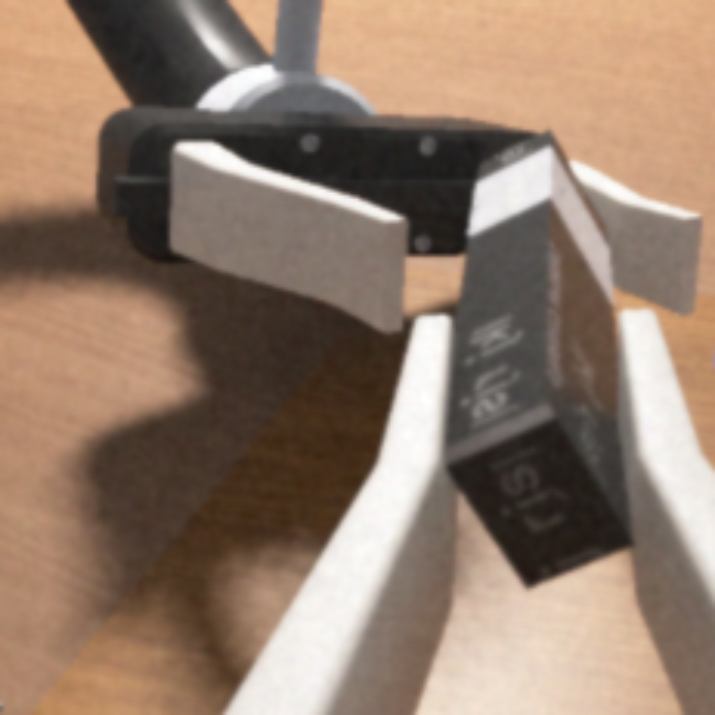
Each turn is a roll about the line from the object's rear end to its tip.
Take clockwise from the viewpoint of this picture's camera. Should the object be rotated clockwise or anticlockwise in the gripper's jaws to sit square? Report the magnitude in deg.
27 degrees clockwise

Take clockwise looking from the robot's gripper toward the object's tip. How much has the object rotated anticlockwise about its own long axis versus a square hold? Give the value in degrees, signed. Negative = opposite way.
27
